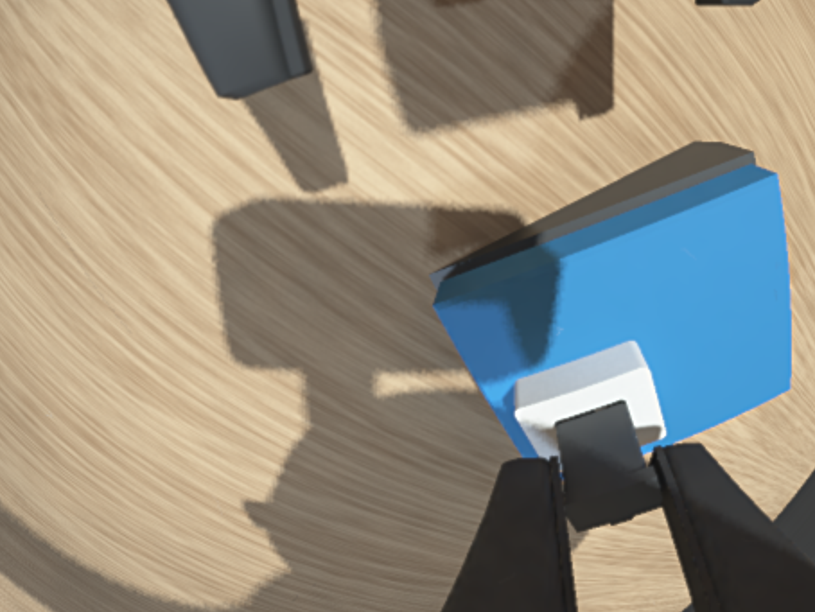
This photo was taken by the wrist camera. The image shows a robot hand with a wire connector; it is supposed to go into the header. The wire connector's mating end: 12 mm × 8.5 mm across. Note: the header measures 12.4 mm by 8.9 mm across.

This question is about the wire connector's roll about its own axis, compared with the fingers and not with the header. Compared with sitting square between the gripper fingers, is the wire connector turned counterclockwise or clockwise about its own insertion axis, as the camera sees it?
Counterclockwise
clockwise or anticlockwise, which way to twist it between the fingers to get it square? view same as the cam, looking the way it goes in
clockwise
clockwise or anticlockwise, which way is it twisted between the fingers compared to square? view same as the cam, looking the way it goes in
anticlockwise
